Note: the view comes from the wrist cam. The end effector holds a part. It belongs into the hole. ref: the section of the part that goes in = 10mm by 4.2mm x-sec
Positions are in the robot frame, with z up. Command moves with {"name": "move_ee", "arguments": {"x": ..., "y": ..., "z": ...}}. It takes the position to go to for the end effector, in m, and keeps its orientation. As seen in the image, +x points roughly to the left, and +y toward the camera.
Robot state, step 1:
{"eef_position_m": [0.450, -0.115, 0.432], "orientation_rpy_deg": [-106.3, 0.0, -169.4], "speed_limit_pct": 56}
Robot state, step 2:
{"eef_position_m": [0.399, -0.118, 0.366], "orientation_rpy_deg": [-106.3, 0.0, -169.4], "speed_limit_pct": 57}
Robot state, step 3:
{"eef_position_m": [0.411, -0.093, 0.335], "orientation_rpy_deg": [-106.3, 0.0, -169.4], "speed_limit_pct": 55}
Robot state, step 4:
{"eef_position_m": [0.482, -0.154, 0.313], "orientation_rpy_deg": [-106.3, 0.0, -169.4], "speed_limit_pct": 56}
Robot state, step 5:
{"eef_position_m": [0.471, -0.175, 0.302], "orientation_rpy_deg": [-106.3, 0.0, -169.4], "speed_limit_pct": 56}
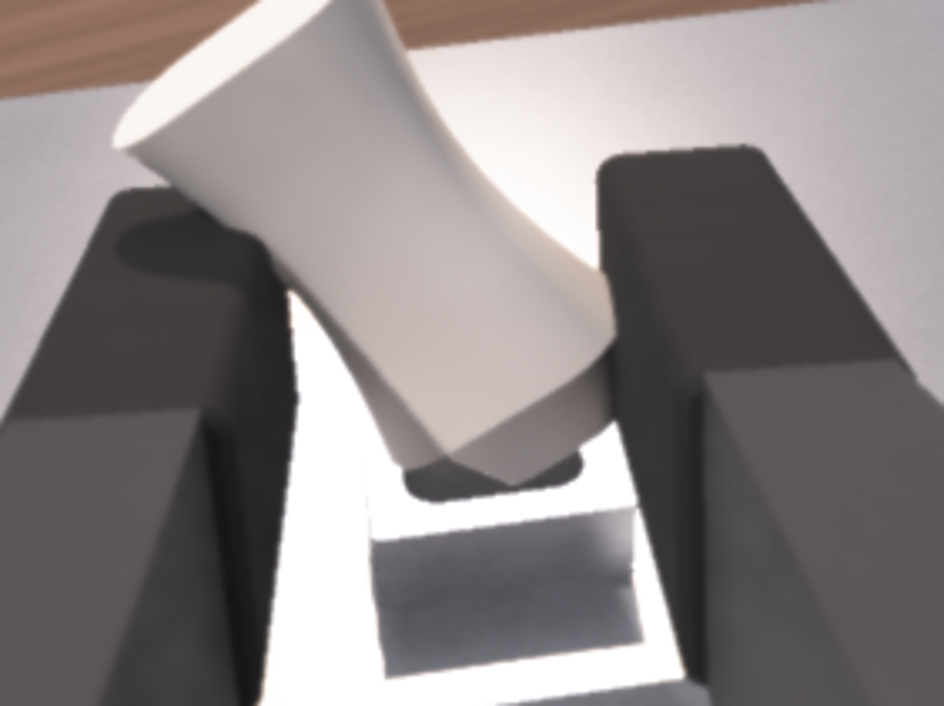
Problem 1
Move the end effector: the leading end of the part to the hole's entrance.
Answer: {"name": "move_ee", "arguments": {"x": 0.476, "y": -0.180, "z": 0.295}}
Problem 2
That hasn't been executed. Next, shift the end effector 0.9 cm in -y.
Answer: {"name": "move_ee", "arguments": {"x": 0.471, "y": -0.184, "z": 0.302}}
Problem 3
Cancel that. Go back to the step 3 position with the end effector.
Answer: {"name": "move_ee", "arguments": {"x": 0.411, "y": -0.093, "z": 0.335}}
